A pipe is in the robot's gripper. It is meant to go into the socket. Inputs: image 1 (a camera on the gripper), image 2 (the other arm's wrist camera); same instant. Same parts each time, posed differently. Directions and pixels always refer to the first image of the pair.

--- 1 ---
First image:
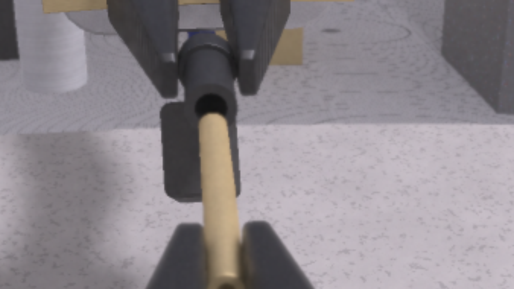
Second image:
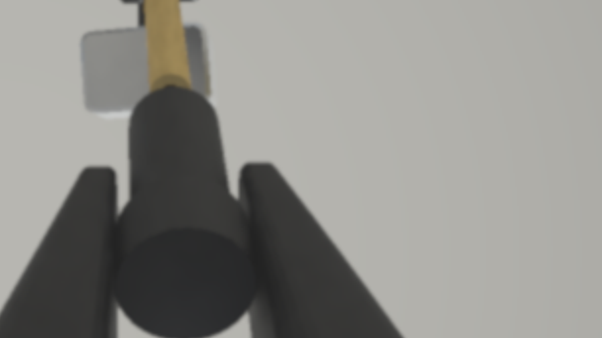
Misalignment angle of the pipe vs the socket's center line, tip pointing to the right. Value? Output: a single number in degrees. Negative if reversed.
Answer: 0
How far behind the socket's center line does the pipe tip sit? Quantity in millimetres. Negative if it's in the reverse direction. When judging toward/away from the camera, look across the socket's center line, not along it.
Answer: 0.0
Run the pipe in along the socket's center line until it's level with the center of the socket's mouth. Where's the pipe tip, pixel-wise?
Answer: (211, 108)

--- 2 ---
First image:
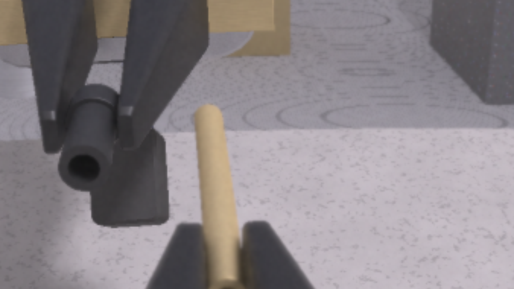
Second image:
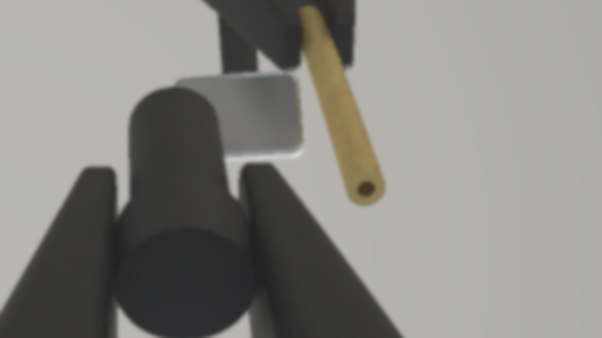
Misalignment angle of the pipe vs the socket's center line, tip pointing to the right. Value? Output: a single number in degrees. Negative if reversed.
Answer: -1
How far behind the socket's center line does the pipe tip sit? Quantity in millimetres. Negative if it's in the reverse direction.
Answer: -19.0
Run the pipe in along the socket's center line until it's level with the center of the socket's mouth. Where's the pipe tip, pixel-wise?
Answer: (206, 105)

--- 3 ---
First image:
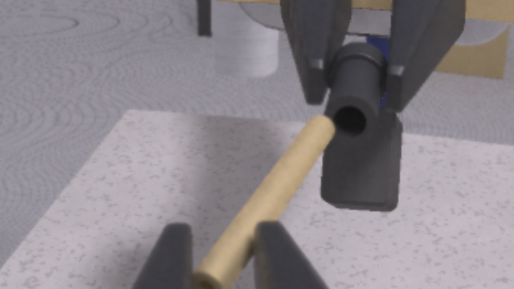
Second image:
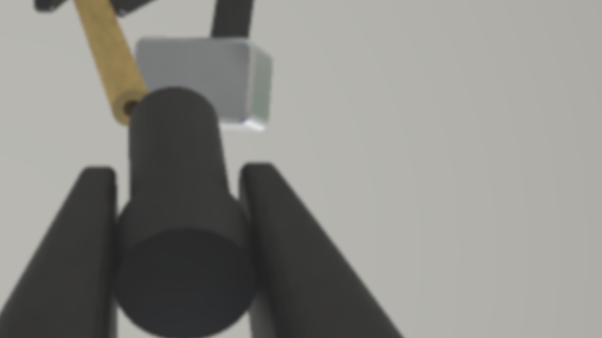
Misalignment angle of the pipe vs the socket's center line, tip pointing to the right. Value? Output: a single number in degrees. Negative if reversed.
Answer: 9
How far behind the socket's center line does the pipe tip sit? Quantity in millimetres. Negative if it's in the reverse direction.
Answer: -1.3
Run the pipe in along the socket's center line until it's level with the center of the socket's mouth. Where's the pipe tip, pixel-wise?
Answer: (325, 110)

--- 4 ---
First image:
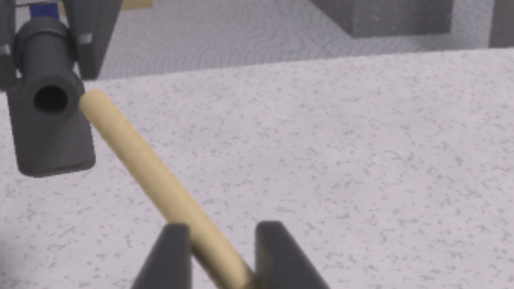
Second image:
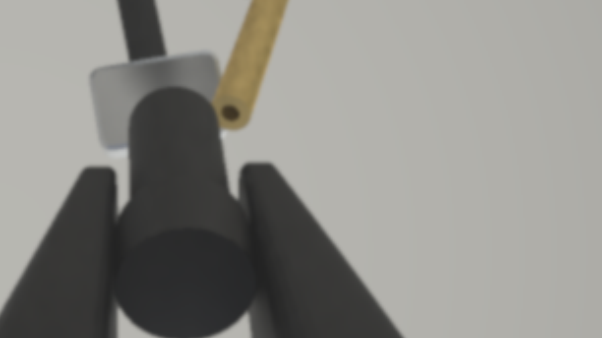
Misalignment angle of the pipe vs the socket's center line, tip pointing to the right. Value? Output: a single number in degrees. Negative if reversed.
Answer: -16
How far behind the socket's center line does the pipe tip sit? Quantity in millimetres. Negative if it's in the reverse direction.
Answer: -2.9
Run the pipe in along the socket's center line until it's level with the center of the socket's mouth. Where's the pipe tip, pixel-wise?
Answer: (88, 82)

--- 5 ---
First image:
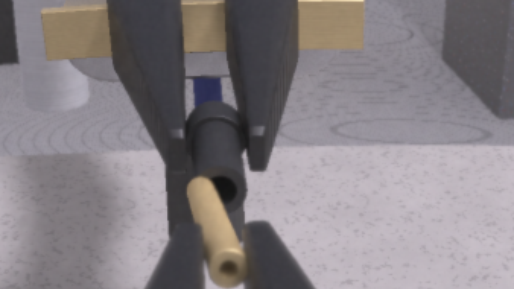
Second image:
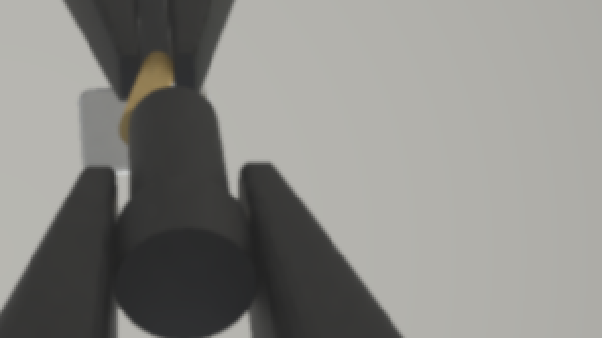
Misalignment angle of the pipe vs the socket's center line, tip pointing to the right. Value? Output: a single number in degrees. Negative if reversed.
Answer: -4
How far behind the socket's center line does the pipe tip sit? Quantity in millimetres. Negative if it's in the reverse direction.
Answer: -0.9
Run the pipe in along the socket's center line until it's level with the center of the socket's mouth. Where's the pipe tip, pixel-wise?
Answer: (200, 188)
